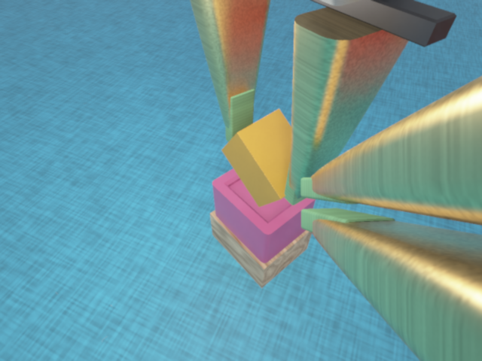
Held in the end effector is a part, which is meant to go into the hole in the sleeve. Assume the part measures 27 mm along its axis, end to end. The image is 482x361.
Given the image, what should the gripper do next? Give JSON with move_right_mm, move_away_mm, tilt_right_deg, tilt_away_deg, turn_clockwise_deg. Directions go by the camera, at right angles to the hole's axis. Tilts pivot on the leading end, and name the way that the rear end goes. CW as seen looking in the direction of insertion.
{"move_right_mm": 3.8, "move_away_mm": 7.0, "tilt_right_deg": -22, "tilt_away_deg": 27, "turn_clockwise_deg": 0}
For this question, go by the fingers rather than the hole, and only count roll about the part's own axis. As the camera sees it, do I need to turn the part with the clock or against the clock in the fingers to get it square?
with
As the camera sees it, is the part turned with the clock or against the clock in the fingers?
against
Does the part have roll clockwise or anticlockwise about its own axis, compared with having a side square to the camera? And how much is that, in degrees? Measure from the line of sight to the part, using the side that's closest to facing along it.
0°
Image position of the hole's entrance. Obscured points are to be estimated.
x=263, y=189
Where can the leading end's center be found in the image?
x=258, y=166
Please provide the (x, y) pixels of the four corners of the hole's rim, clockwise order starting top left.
x=227, y=183, x=259, y=163, x=300, y=195, x=267, y=219
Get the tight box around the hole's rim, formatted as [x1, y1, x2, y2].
[227, 163, 300, 219]
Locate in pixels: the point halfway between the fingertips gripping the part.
x=266, y=164
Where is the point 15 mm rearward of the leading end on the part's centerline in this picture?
x=269, y=159
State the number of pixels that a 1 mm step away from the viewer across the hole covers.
1.1
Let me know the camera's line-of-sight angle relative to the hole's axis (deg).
41
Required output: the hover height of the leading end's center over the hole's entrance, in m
0.0284
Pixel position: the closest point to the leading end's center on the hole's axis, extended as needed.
x=265, y=158
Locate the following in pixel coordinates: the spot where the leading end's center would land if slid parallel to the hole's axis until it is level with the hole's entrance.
x=256, y=197
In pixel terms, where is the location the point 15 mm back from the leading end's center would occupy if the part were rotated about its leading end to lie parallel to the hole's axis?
x=259, y=146
